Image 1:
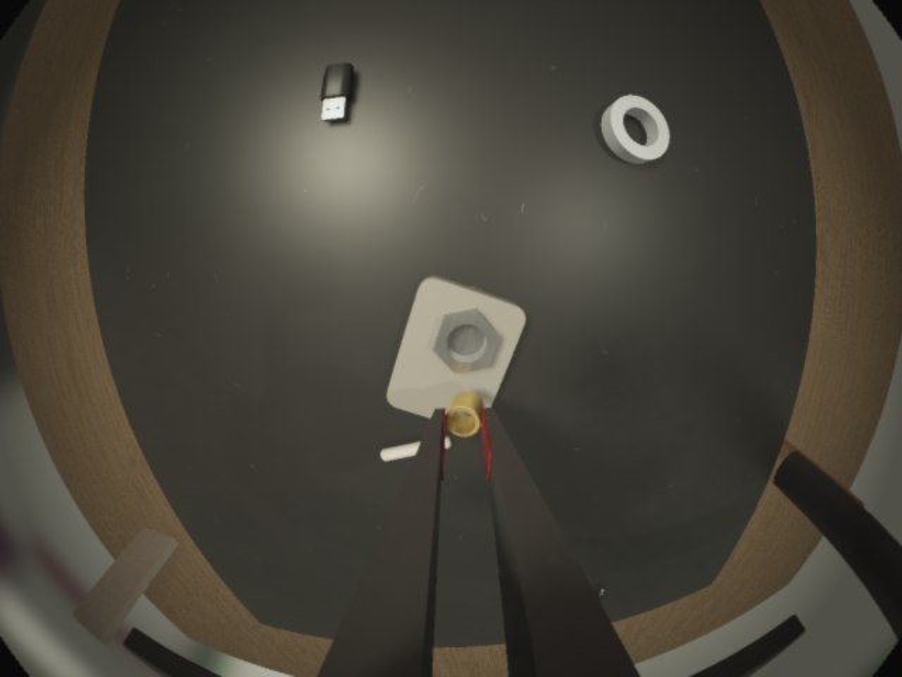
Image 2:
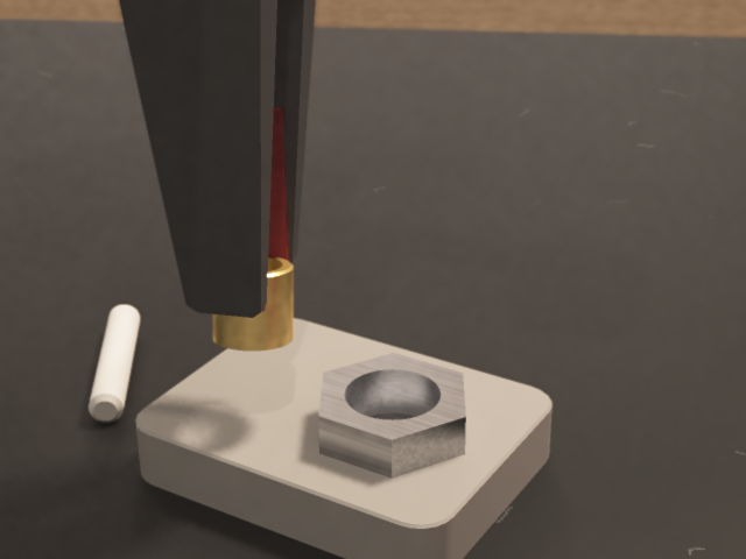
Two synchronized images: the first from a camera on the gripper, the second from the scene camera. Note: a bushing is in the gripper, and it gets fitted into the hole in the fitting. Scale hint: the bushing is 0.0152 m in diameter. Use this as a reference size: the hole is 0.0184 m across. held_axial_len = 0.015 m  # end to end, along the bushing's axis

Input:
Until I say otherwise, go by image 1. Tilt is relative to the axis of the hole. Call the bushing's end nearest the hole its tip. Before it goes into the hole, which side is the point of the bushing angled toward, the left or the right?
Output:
It's angled toward the right.
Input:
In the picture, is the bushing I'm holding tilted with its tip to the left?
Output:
No
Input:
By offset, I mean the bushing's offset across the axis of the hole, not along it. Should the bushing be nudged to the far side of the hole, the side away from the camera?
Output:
No
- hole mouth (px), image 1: [466, 343]
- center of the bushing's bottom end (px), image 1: [467, 406]
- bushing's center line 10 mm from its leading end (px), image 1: [464, 417]
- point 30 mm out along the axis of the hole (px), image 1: [469, 367]
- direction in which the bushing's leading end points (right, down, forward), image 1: [0.20, -0.28, 0.94]
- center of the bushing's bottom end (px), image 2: [253, 338]
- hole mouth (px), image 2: [392, 393]
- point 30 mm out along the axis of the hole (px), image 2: [392, 252]
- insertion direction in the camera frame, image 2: [0.01, 0.89, 0.45]
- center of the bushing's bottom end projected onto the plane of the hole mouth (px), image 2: [255, 380]
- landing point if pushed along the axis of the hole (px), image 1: [467, 397]
